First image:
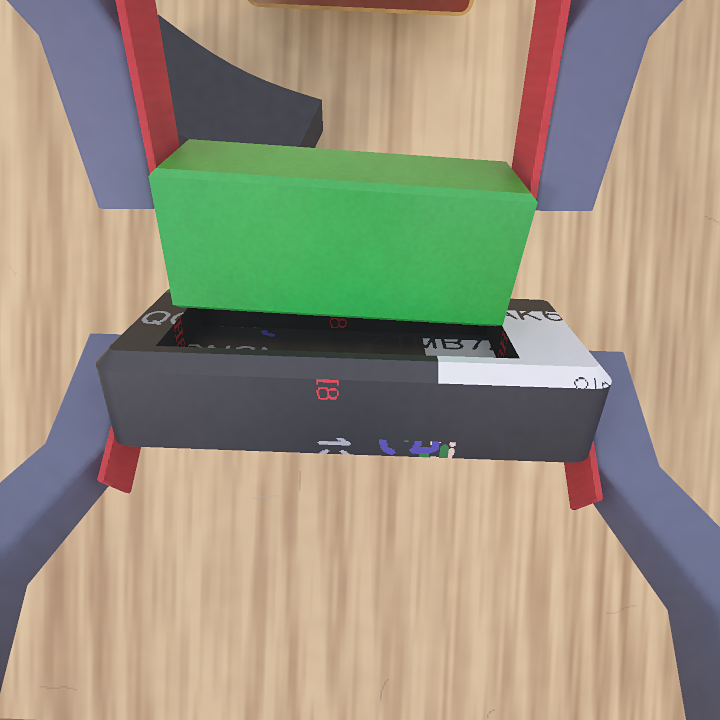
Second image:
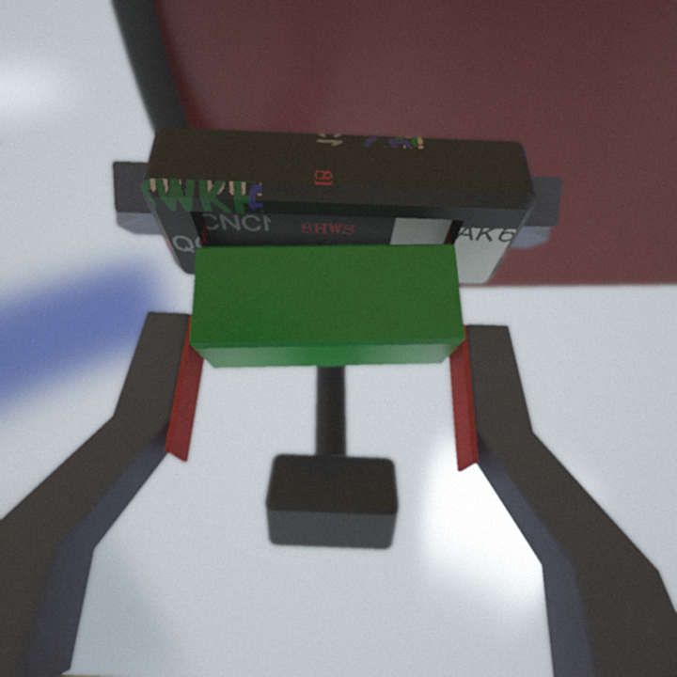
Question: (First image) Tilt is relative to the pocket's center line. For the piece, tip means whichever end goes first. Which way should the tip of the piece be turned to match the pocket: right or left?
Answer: Right
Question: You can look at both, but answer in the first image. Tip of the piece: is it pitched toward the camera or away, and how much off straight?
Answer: Away, 9°
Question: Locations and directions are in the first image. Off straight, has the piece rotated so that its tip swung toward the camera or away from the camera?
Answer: Away from the camera
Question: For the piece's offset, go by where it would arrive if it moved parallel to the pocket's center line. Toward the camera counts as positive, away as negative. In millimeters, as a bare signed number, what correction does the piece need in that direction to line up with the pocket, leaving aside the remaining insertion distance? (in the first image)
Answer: 1.5
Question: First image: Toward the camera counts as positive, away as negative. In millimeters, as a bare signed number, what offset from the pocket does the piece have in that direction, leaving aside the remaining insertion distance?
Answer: -1.5
